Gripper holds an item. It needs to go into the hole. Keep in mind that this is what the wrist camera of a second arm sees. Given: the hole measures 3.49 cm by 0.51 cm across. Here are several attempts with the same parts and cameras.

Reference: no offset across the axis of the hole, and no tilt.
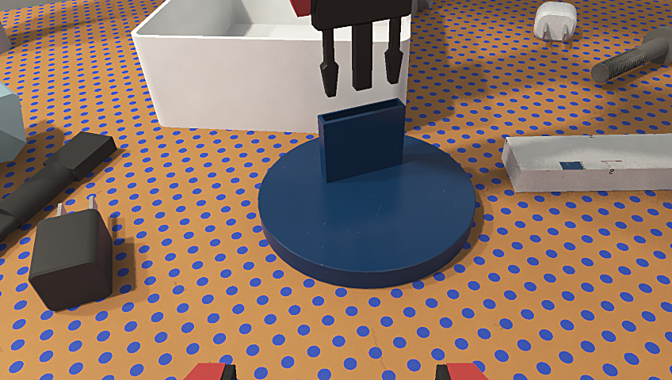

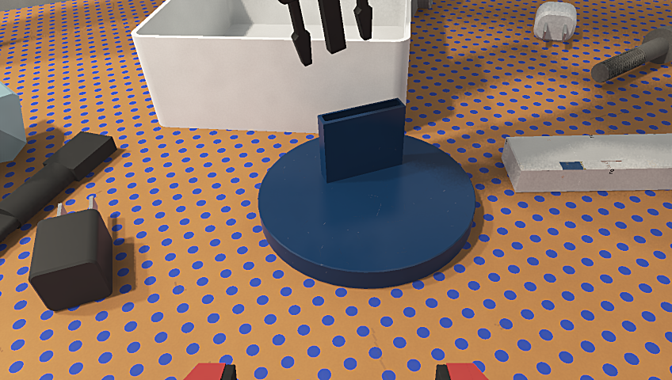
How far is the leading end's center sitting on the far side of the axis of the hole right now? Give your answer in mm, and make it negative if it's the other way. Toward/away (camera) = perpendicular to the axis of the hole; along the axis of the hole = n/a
8.2
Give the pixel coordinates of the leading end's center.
(336, 49)

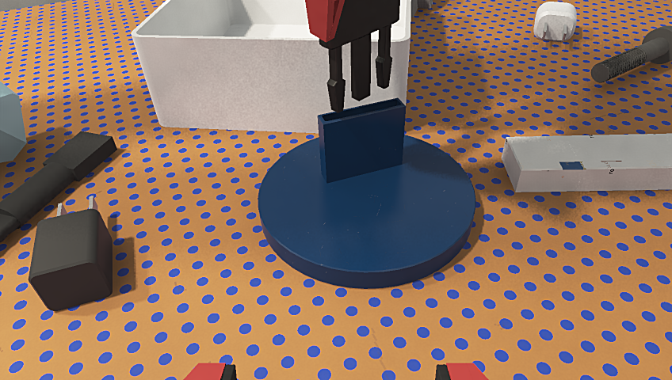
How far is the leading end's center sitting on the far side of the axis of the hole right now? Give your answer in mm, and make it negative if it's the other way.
2.5
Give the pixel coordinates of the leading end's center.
(360, 97)

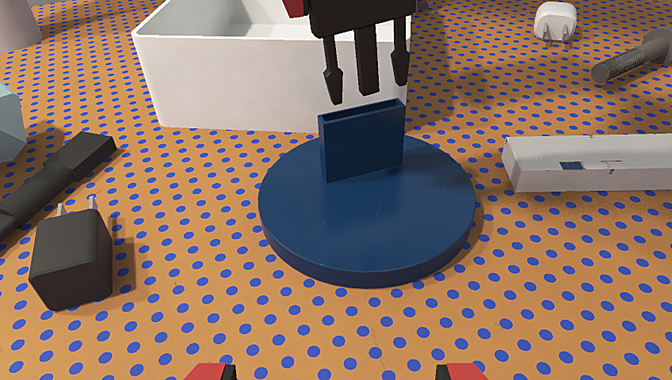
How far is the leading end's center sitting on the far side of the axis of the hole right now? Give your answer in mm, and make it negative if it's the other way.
-8.8
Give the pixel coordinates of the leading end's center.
(369, 92)

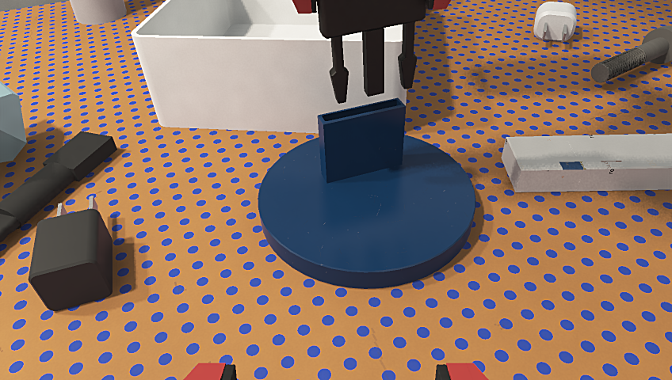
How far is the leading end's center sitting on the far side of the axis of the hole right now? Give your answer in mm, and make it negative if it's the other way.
-6.9
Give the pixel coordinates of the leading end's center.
(374, 92)

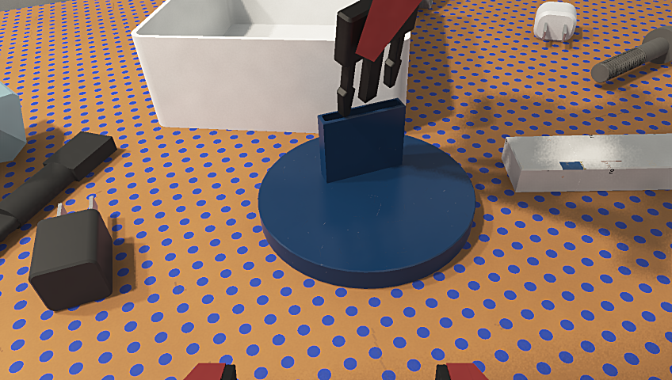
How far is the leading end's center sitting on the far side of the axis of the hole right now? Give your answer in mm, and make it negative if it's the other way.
5.2
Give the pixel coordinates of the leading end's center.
(367, 97)

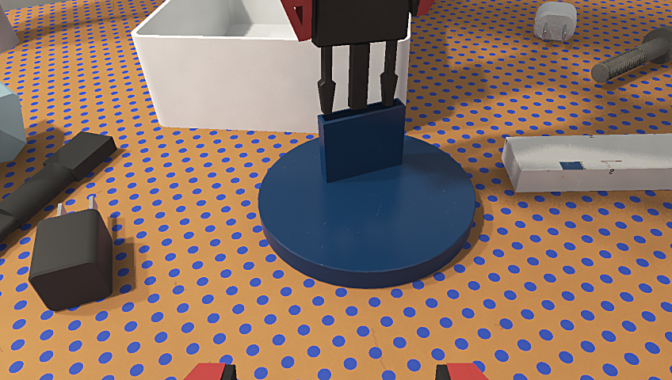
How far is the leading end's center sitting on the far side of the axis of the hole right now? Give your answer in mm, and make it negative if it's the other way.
-1.0
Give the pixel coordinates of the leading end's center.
(357, 107)
